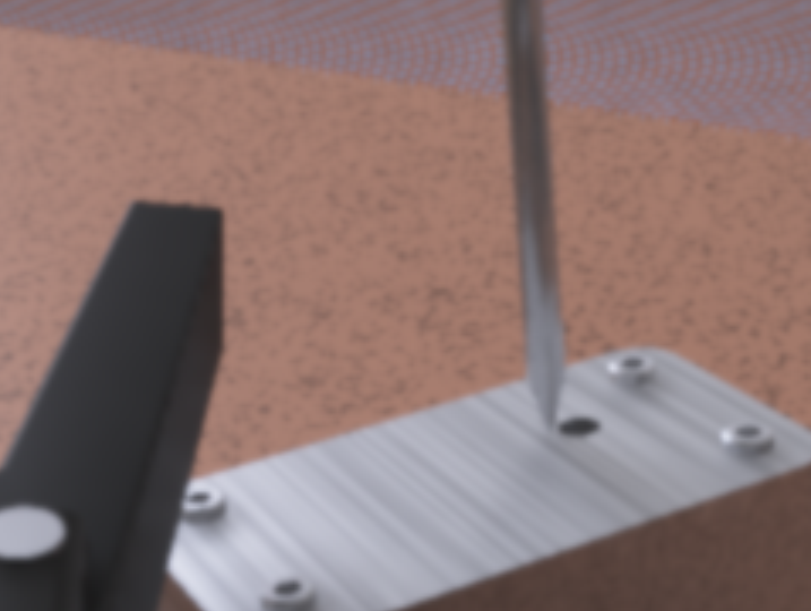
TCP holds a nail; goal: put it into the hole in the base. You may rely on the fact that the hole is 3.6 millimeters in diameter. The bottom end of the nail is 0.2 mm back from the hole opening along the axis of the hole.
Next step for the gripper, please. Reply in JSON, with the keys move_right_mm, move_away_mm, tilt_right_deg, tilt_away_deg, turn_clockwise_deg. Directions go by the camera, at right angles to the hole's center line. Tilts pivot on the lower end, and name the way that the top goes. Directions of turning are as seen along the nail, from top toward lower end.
{"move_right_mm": 2.5, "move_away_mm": 0.6, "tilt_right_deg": 0, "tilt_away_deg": 0, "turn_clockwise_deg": 0}
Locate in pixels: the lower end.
(549, 430)
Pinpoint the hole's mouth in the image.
(579, 426)
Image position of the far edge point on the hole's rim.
(578, 417)
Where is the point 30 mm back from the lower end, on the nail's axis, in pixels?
(526, 78)
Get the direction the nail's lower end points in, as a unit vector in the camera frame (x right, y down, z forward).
[0.06, 0.88, 0.46]
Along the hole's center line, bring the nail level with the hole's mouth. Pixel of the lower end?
(549, 431)
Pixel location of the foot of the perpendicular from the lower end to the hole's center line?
(579, 425)
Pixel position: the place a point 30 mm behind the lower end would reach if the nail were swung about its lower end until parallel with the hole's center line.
(523, 77)
